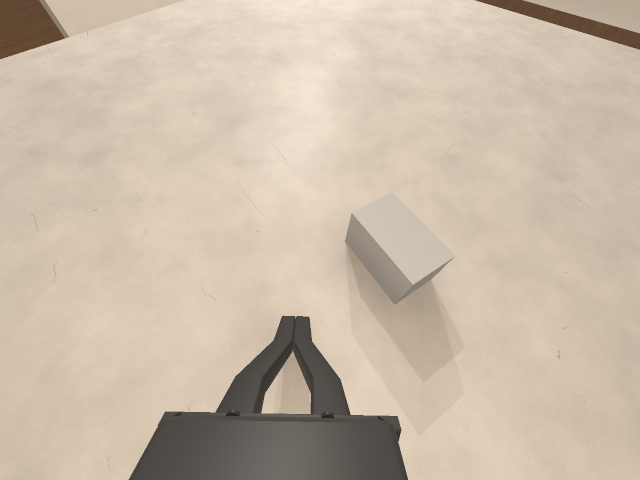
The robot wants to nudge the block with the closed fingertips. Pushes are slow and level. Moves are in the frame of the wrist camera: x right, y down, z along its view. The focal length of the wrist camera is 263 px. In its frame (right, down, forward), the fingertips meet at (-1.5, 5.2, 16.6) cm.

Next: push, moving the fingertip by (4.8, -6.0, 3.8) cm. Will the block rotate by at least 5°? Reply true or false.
true
